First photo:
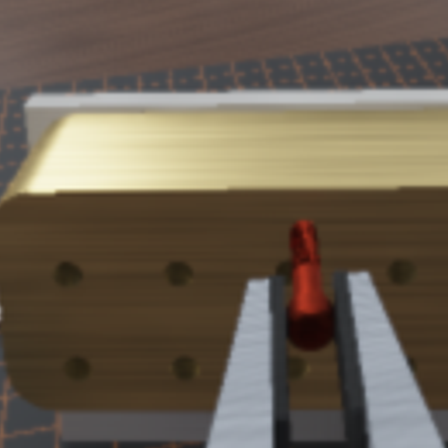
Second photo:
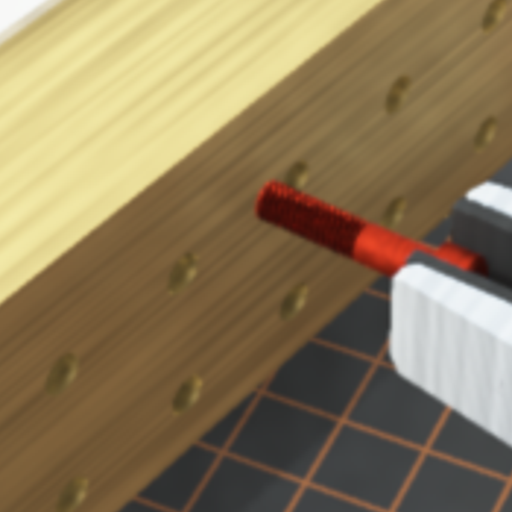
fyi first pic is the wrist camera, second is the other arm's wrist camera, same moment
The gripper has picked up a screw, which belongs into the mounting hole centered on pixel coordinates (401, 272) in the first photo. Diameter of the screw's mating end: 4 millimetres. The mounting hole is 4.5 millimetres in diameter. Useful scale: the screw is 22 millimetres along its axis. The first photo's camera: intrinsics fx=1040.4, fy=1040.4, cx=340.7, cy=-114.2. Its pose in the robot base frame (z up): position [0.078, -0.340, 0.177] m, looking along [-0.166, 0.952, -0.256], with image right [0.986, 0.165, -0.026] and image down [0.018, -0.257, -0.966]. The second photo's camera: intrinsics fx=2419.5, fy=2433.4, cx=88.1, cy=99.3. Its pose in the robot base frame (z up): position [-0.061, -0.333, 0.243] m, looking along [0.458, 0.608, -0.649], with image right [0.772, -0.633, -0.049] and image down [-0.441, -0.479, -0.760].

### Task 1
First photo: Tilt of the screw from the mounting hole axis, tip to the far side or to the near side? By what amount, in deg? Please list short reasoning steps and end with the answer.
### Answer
Tip at [303, 231]
20 mm back along its center line: [310, 323]
If it were straight, that would be at [293, 325]
The difference has a component of 1.8 px to the near side
At about 6.97 px/mm, that's 1.8 / 6.97 = 0.3 mm
Its back end leans asin(0.3 / 20) = 1° that way, so its tip points to the far side
Final answer: 1 deg to the far side
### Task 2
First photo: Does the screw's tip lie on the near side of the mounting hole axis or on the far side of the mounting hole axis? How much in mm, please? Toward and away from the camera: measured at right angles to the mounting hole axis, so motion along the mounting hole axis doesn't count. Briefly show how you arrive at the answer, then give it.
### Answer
The first photo: tip at [303, 231], mounting hole at [401, 272]
The second photo: tip at [265, 198], mounting hole at [294, 180]
Let g be the gap along the axis, d the offset away from the first photo's camera, and s the offset to the right in the first photo
s ≈ -14.6 mm
In the first photo it looks -5.9 mm out along the axis: 0.58 g + 0.81 d + 0.06 s = -5.9
In the second photo it looks -1.5 mm out along the axis: 0.89 g + 0.34 d + 0.31 s = -1.5
Solving: g = 7.9 mm, d = -11.9 mm
Final answer: 11.9 mm to the near side
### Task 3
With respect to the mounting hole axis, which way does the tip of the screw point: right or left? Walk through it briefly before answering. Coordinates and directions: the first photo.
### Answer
Tip at [303, 231]
20 mm back along its center line: [310, 323]
If it were straight, that would be at [293, 325]
The difference has a component of 17.1 px right
At about 8.12 px/mm, that's 17.1 / 8.12 = 2.1 mm
Its back end leans asin(2.1 / 20) = 6° that way, so its tip points left
Final answer: left
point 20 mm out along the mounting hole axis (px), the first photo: [406, 365]
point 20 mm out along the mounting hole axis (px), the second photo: [458, 271]
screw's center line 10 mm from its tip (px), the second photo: [359, 240]
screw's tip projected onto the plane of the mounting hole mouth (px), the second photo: [200, 162]
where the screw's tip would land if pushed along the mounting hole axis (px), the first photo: [306, 201]
